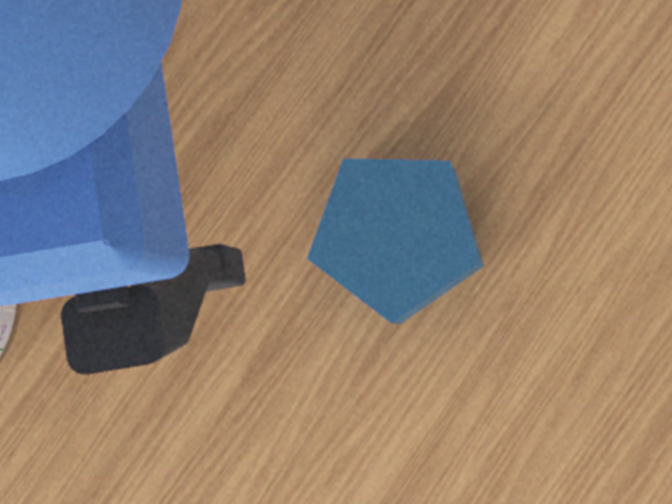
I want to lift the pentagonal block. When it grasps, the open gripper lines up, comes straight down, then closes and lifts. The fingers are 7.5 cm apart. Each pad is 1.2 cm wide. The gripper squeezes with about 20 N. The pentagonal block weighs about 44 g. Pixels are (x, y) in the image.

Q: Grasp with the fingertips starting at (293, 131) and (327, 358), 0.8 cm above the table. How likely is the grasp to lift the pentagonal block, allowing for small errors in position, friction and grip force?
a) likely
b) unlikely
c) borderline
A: b
